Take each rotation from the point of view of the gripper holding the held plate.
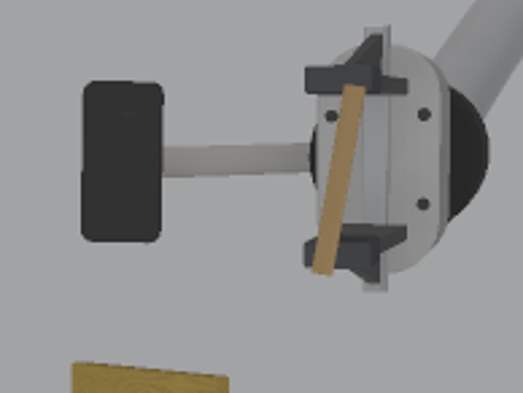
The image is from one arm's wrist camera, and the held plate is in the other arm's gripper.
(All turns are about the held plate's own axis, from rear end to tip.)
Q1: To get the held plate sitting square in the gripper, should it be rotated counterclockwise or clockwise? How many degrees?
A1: clockwise, 9.5°
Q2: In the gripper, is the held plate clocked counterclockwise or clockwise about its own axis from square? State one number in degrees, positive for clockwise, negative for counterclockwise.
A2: -9.5
